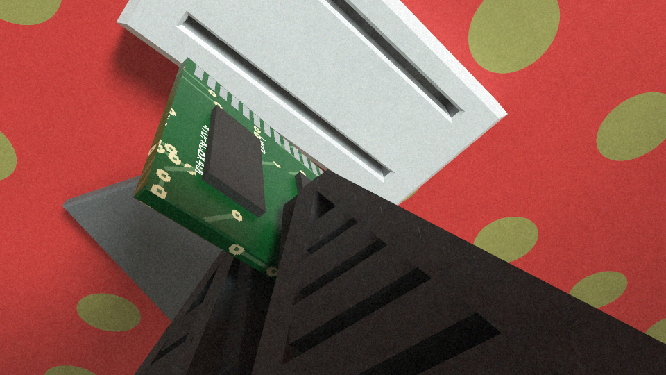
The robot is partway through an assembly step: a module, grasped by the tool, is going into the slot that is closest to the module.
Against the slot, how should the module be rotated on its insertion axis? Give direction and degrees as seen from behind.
Anticlockwise 7°
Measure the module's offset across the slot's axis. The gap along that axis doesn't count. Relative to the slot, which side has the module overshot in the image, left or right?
Right
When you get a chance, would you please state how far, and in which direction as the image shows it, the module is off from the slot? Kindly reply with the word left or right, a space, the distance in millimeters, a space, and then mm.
right 1.8 mm
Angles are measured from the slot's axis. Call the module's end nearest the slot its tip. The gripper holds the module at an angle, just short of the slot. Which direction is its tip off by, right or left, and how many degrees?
Left, 7 degrees
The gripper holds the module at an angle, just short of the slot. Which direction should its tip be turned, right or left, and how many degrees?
Right, 7 degrees
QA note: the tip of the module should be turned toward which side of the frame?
Right
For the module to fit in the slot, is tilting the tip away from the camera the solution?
No
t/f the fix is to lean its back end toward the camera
false
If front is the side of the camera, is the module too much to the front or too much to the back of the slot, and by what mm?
Too much to the back, 2.3 mm.
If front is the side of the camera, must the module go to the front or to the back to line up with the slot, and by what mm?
To the front, 2.3 mm.
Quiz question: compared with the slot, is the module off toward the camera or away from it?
Away from it
